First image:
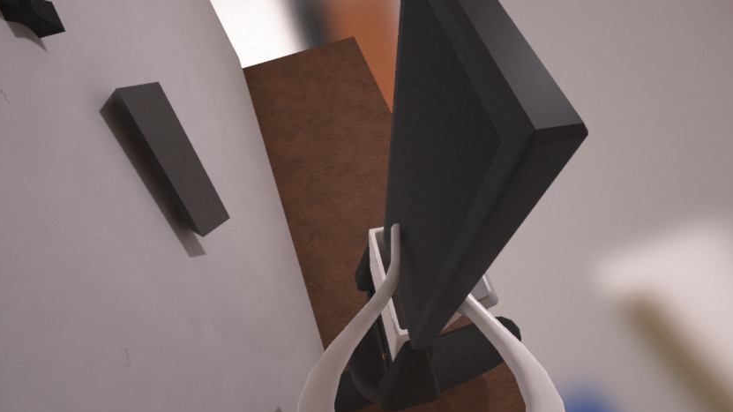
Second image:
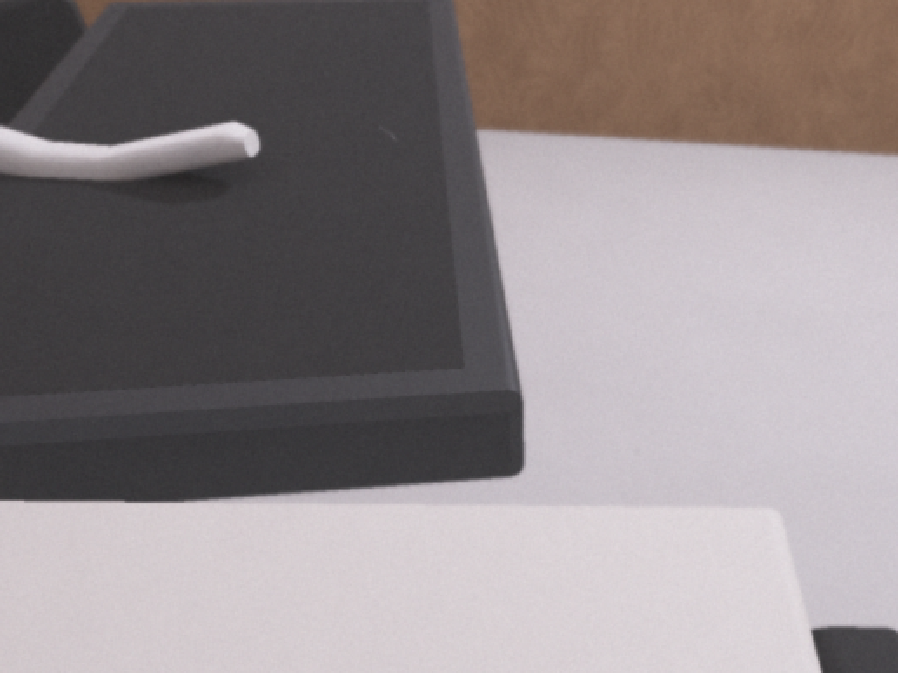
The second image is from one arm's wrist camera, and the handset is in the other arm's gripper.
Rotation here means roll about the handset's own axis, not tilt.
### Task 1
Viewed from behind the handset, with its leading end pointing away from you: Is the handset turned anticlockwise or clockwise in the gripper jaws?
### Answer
Anticlockwise

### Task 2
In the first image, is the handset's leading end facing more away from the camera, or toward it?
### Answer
Away
